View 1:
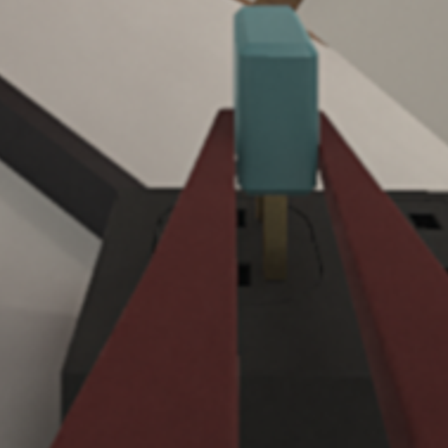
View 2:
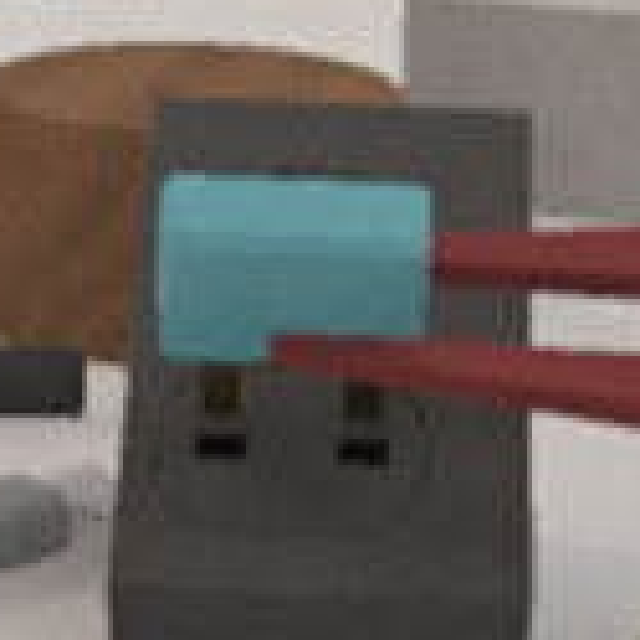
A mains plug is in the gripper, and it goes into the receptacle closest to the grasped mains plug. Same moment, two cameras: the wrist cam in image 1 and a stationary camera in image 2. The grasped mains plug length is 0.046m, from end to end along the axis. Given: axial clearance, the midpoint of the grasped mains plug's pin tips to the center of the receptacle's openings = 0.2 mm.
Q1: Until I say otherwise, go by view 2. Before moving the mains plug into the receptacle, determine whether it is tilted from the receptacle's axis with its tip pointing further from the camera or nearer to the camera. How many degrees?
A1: 0.0°
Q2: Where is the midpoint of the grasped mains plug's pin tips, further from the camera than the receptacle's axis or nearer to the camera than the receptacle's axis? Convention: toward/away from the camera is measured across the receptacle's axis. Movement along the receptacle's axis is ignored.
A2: Further
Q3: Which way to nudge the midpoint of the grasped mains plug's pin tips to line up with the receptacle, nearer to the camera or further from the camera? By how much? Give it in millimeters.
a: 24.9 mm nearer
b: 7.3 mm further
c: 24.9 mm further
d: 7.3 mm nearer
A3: d
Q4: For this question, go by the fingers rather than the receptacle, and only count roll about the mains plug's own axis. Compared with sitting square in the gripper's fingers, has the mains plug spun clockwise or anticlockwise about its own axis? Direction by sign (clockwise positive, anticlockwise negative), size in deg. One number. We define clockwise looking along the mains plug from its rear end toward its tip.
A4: -1.0
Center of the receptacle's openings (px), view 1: (234, 243)
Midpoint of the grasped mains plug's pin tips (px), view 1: (270, 242)
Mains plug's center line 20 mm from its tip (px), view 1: (270, 146)
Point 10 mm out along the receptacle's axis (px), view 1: (235, 195)
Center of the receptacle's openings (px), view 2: (291, 447)
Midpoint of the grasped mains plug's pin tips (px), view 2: (292, 411)
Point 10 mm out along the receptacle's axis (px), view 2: (292, 405)
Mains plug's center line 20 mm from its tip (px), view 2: (293, 325)
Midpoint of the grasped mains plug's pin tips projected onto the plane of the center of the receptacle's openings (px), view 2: (292, 411)
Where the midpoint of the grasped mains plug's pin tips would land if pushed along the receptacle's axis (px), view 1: (270, 243)
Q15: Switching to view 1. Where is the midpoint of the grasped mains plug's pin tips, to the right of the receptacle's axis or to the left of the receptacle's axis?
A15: Right
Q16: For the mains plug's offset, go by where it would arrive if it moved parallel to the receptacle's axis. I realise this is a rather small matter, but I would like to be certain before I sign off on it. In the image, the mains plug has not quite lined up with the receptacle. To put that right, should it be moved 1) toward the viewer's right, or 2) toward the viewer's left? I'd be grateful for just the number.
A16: 2
